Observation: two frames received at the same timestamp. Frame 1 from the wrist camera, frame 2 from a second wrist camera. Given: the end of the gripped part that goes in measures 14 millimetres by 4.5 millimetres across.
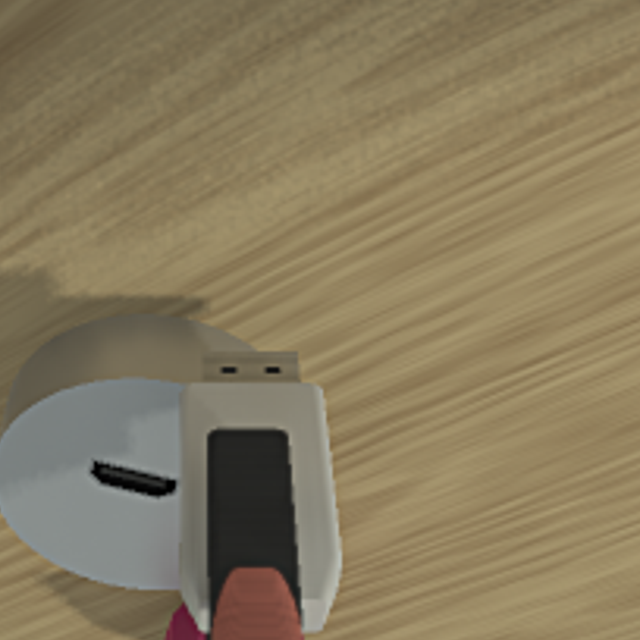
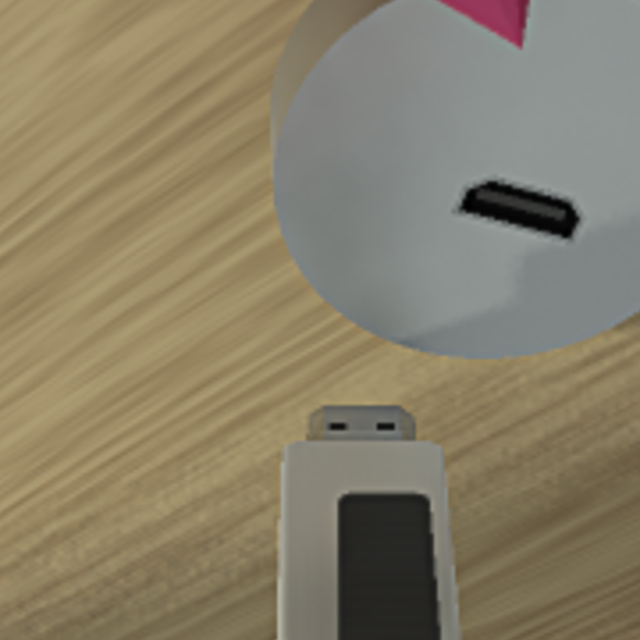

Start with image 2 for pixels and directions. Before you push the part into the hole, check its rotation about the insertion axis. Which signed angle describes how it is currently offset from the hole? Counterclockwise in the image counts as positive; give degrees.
+16°
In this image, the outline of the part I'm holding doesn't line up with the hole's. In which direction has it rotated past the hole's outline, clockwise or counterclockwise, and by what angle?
Counterclockwise, 16°.
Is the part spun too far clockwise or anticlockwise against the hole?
anticlockwise
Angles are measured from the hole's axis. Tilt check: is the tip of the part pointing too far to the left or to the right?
right
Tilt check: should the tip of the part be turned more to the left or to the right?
left
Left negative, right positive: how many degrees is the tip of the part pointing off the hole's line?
3°
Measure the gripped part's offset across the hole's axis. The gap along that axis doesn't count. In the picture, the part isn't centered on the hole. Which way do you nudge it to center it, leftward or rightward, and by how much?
Rightward, 24.8 mm
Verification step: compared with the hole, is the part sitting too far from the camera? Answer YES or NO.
YES
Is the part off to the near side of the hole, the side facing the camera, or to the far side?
far
